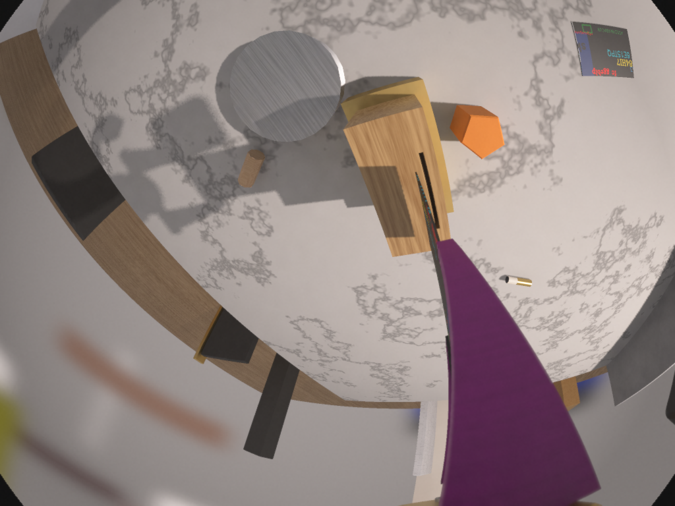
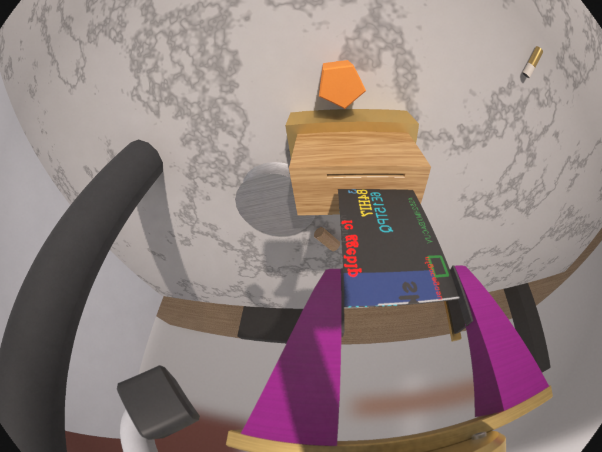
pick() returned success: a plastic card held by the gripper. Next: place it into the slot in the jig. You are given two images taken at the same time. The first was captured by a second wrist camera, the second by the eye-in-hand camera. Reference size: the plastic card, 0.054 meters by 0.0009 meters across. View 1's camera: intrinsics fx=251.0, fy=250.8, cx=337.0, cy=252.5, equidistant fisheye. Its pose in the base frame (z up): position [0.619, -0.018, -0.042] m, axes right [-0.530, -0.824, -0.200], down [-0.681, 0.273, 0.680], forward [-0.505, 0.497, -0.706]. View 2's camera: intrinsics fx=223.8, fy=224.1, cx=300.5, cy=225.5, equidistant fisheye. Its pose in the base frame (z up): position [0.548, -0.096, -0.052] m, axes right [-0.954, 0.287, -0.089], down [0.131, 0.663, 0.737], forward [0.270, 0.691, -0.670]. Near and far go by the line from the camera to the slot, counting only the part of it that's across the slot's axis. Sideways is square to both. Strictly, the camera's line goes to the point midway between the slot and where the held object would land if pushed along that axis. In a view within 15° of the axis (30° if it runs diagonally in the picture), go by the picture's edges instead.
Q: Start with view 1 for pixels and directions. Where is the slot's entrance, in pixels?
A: (430, 193)
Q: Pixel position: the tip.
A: (424, 211)
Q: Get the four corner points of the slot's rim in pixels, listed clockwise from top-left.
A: (418, 153), (422, 152), (439, 228), (436, 229)
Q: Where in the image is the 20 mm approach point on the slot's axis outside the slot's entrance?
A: (434, 211)
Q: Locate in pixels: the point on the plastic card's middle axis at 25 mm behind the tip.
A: (431, 236)
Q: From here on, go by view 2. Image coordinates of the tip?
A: (376, 189)
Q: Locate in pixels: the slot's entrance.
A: (366, 175)
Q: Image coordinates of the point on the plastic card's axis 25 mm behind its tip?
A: (384, 212)
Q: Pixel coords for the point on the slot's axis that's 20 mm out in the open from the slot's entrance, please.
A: (371, 193)
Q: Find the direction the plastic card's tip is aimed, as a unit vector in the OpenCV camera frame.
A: [0.09, -0.67, 0.74]
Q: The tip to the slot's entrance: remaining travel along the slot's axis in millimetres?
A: 8.1 mm
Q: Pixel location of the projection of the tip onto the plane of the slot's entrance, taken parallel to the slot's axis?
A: (374, 182)
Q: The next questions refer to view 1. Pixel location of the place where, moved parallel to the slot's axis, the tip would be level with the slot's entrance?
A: (423, 204)
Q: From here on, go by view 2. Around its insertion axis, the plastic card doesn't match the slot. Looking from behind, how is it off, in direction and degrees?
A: Clockwise by 2°
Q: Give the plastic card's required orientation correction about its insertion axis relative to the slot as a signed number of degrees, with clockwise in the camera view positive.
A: -2°
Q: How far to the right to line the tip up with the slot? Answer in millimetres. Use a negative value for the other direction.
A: -4.3
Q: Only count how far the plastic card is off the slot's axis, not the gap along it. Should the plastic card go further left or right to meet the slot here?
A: left
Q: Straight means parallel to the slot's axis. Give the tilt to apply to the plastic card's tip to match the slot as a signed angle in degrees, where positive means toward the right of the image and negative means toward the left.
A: +2°
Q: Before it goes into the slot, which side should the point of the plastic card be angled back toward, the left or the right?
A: It should be angled back toward the right.
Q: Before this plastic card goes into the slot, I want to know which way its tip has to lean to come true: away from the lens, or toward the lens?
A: Toward the lens
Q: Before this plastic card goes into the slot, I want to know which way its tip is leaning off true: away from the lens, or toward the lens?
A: Away from the lens
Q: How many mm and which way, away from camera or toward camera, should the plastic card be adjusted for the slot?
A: 7.7 mm toward the camera.
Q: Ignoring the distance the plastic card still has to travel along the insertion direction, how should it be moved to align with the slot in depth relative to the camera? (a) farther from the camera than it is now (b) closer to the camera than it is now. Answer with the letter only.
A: b
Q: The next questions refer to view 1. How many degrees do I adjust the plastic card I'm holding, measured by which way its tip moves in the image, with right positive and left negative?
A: 5°
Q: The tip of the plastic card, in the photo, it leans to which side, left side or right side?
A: left
